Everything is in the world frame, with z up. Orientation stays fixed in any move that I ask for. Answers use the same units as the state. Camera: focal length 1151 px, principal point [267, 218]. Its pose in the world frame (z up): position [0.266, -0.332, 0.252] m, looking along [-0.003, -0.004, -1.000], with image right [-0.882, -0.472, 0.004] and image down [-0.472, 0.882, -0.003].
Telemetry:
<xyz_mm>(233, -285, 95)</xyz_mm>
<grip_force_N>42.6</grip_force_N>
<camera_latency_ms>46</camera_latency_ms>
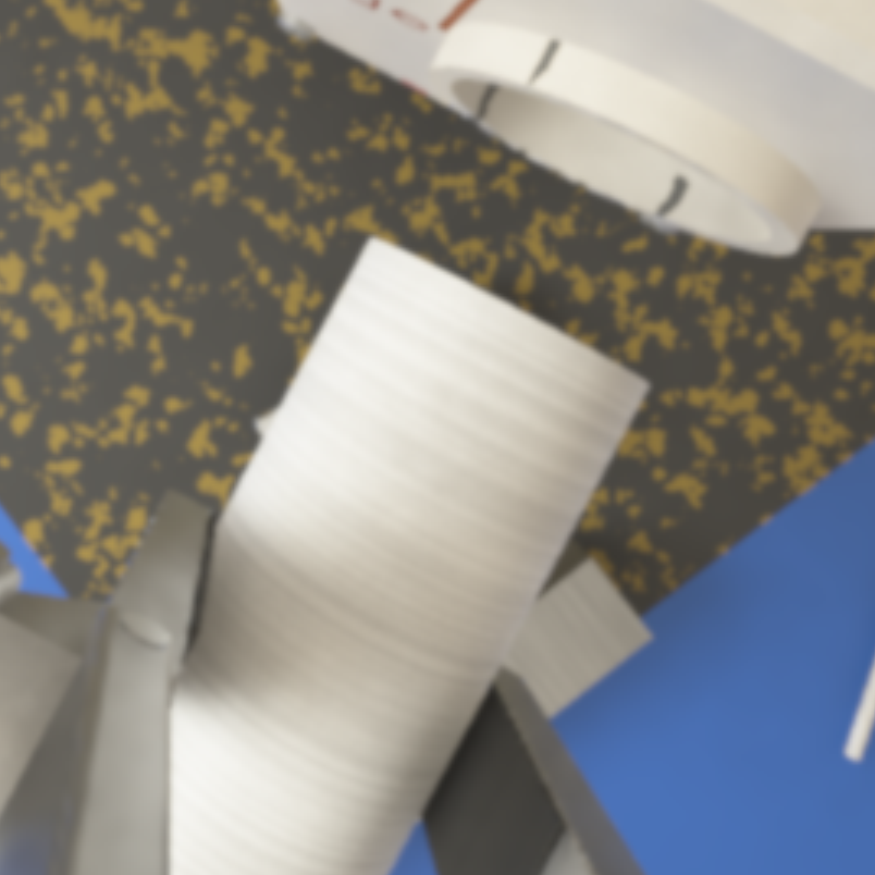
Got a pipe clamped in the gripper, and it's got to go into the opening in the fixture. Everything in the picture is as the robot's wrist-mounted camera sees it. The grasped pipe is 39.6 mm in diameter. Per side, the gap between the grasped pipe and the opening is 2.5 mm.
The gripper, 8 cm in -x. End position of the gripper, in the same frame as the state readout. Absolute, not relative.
(153, -285, 95)
